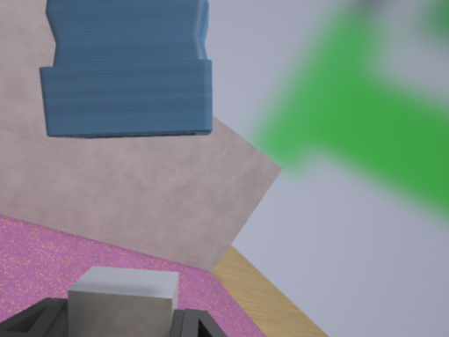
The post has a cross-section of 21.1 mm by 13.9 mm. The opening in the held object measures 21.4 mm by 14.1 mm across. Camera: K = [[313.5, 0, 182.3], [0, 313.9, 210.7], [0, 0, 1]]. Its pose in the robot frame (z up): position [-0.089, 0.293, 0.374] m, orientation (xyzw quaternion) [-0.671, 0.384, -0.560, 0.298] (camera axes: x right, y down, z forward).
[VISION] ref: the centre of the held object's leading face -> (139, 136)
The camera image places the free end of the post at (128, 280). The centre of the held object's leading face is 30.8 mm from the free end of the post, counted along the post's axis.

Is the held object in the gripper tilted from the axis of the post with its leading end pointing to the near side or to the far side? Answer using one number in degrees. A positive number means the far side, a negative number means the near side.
0.7

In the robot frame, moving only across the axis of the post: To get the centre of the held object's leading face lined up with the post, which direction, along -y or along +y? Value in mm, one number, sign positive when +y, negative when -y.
2

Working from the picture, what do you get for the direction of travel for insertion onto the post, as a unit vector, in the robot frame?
[0.00, -0.49, -0.87]

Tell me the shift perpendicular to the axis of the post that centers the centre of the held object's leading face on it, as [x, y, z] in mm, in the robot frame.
[4.0, 2.4, -1.3]

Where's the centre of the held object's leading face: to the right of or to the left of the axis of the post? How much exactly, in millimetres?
Right, 2 mm

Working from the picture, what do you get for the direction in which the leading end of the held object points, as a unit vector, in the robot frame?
[0.03, -0.55, -0.84]

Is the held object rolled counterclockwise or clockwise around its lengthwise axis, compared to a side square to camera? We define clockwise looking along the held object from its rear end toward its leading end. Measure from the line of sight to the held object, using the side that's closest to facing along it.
Clockwise

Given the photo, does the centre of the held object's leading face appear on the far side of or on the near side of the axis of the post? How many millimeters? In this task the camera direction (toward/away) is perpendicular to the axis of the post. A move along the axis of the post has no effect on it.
Near side, 4 mm

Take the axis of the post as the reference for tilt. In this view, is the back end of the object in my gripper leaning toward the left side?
Yes

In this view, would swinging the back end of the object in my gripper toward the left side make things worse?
Yes

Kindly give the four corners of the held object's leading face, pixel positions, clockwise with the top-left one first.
(43, 137), (213, 131), (210, 135), (87, 139)

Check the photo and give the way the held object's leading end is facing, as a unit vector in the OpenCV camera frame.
[0.03, 0.98, 0.21]

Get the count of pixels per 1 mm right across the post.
4.6

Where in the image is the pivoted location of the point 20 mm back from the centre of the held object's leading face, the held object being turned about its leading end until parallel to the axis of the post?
(141, 19)

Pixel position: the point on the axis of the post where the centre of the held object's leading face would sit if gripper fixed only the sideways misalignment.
(130, 136)
